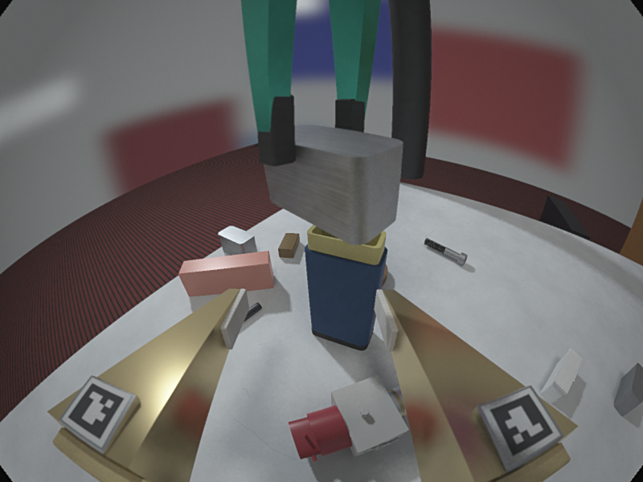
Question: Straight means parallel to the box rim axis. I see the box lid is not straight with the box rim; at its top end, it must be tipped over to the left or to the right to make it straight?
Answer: It must be tipped to the right.

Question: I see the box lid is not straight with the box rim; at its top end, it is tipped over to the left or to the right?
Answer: It is tipped to the left.

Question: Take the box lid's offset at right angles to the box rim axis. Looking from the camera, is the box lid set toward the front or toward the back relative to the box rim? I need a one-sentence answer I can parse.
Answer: It is set toward the front.

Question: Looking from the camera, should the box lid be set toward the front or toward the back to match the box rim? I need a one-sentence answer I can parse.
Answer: It should be set toward the back.

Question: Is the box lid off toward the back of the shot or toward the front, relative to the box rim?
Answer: Toward the front

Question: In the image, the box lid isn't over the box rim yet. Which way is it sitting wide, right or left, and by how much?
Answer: Left, 7.3 mm

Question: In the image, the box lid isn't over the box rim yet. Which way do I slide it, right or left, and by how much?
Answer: Right, 7.3 mm

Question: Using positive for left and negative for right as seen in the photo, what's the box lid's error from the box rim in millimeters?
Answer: +7.3 mm

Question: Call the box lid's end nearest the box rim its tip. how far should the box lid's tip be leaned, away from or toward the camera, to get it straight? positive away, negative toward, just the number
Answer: -5°

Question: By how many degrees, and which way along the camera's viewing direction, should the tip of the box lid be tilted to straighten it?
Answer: 5° toward the camera

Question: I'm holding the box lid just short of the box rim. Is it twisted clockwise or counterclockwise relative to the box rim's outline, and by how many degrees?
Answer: Clockwise, 21 degrees.
